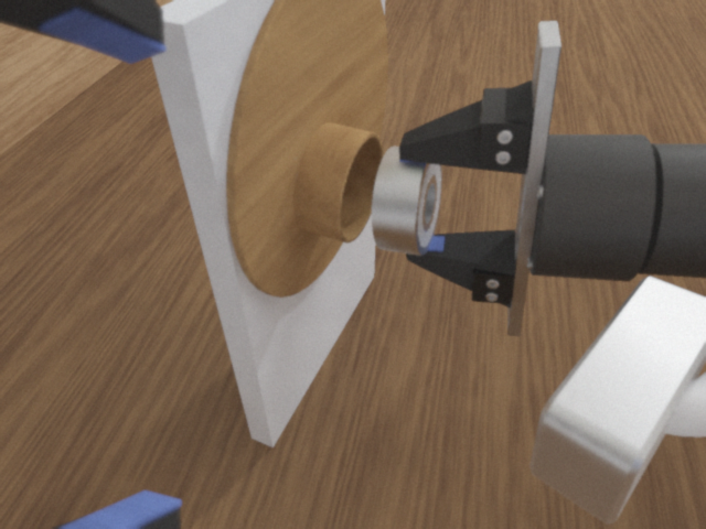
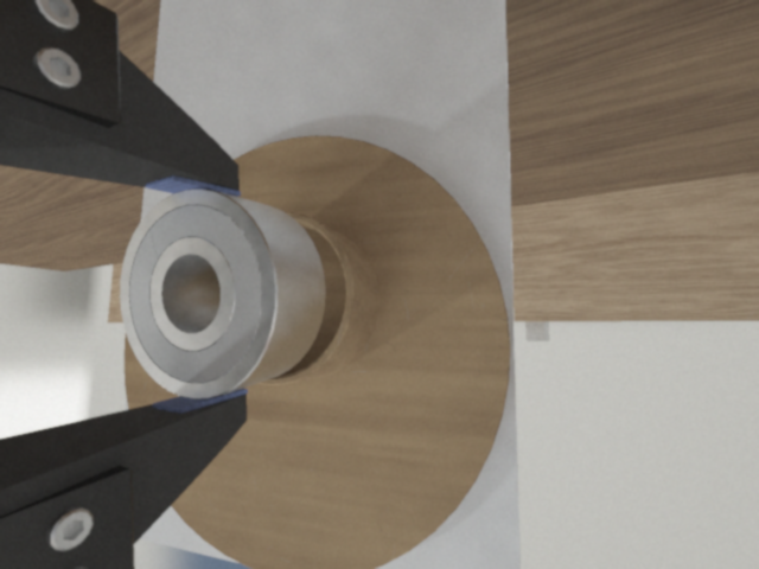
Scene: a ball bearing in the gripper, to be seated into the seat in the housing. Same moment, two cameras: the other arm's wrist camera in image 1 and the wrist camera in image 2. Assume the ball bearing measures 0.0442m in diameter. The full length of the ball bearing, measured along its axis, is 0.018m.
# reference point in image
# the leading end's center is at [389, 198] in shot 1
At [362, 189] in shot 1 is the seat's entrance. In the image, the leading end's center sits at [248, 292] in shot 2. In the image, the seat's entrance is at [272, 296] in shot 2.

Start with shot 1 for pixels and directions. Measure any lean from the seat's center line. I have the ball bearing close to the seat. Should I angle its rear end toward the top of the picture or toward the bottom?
Bottom
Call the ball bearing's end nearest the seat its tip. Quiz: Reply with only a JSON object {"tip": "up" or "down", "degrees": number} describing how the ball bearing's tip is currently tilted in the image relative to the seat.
{"tip": "down", "degrees": 8}
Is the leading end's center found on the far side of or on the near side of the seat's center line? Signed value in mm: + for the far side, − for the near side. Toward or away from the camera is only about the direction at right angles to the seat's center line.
-1.6
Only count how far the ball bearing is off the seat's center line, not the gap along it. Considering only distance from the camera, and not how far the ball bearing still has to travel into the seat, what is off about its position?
It is too close to the camera
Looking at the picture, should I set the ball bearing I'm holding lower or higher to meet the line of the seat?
higher
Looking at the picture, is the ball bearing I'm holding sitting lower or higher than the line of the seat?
lower
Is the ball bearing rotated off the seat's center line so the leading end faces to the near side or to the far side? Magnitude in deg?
far side, 2 degrees
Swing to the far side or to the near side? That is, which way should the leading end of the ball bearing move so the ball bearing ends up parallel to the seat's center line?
near side
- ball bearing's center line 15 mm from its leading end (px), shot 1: [423, 202]
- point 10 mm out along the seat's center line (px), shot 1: [384, 195]
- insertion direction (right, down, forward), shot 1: [-0.91, -0.28, 0.29]
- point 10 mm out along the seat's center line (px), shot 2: [250, 292]
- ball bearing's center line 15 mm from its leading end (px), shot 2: [201, 293]
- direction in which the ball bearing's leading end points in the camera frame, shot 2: [0.39, 0.00, 0.92]
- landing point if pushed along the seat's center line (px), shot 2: [278, 296]
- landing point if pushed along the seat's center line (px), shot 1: [361, 191]
